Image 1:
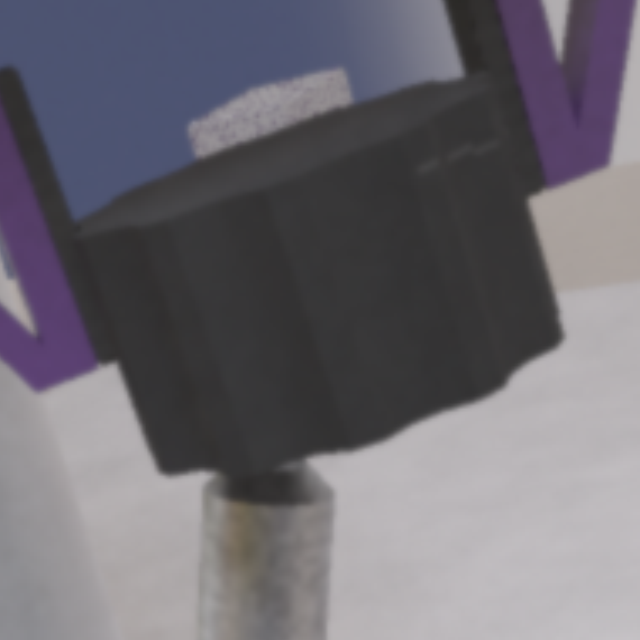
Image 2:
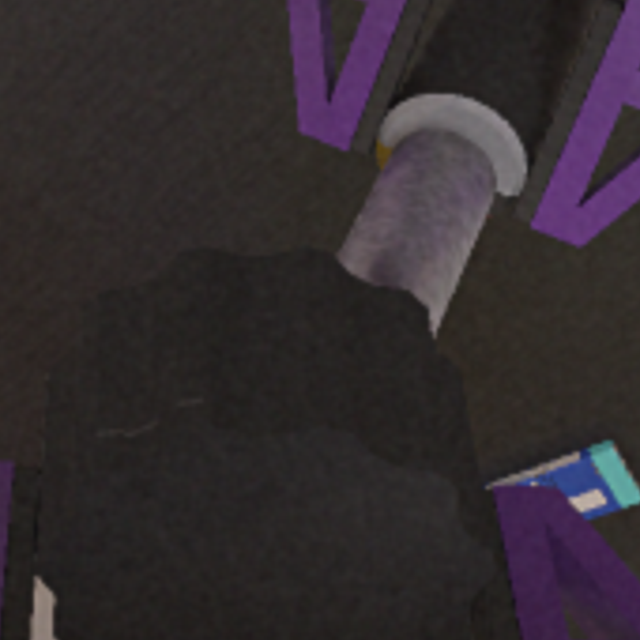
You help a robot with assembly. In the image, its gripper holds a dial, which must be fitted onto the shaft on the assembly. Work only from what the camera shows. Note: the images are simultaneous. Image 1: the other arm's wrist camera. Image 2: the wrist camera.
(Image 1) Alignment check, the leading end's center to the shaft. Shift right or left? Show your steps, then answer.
Leading end at (351, 388), shaft at (270, 461)
Gap along the axis ≈ 4.9 mm
Pushed straight on, it lands at (345, 466)
Its miss has a component of 75.6 px right
Scale that way ≈ 16.3 px/mm
Offset = 75.6 / 16.3 = 4.6 mm
=> left
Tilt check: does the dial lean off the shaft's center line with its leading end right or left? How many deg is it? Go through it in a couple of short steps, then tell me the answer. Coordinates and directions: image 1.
Leading end at (351, 388)
10 mm back along its center line: (300, 232)
If it were straight, that would be at (362, 221)
The difference has a component of 61.4 px left
At about 17.07 px/mm, that's 61.4 / 17.07 = 3.6 mm
Its rear end leans asin(3.6 / 10) = 21° that way, so its leading end points right
=> 21° right
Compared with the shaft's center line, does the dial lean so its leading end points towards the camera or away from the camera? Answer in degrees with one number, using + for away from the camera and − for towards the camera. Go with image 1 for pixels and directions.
5
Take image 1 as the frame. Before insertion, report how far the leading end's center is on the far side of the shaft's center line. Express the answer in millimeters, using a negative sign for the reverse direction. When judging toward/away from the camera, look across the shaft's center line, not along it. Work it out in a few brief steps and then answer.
Image 1: leading end at (351, 388), shaft at (270, 461)
Image 2: leading end at (252, 400), shaft at (339, 390)
Let g be the gap along the axis, d the offset away from image 1's camera, and s the offset to the right in image 1
s ≈ 4.6 mm
In image 1 it looks 4.7 mm out along the axis: 0.97 g + 0.22 d = 4.7
In image 2 it looks 3.0 mm out along the axis: 0.69 g + 0.72 d - 0.04 s = 3.0
Solving: g = 4.9 mm, d = -0.3 mm
=> -0.3
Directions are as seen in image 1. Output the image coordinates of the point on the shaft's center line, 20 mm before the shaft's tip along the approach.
(288, 130)
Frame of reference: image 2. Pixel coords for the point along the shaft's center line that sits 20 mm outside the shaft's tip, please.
(235, 607)
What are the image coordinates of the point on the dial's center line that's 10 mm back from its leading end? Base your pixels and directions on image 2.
(258, 520)
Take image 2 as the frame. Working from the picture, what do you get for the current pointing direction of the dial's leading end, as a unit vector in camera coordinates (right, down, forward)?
[0.06, -0.59, 0.80]
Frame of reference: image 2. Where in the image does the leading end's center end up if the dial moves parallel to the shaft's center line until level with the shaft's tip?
(276, 354)
